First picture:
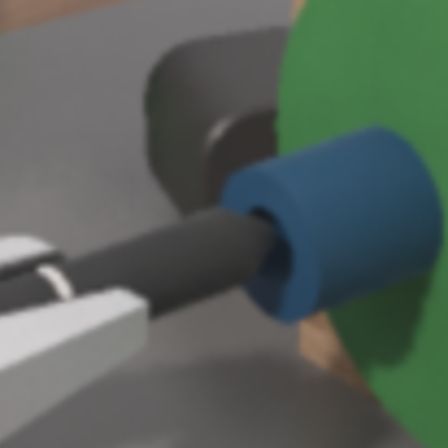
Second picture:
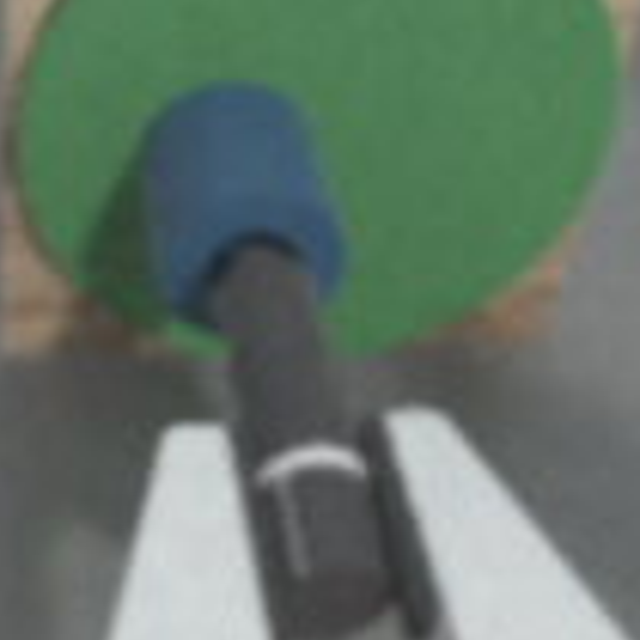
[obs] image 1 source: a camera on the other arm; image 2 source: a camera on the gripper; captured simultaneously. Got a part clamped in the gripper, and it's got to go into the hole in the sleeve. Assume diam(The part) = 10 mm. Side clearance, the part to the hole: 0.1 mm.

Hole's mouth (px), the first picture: (267, 246)
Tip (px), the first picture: (267, 233)
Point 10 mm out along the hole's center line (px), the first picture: (202, 270)
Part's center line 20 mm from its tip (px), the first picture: (134, 281)
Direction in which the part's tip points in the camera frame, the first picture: [0.85, -0.23, 0.47]
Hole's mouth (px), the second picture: (252, 269)
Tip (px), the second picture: (256, 256)
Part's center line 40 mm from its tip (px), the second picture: (326, 568)
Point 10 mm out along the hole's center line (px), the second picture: (268, 336)
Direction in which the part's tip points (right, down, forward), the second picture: [0.00, -0.66, 0.76]
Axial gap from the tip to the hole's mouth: 0.2 mm
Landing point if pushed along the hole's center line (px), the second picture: (255, 255)
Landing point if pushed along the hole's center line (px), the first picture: (267, 232)
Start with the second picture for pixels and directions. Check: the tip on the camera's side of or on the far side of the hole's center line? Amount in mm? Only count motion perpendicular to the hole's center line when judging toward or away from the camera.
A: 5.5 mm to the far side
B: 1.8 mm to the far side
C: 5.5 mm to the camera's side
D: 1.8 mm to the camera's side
D
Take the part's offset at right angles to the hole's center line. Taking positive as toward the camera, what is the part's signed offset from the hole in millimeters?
+1.8 mm
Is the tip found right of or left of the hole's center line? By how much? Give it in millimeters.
Right, 0.6 mm
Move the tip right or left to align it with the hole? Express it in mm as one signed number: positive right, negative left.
-0.6
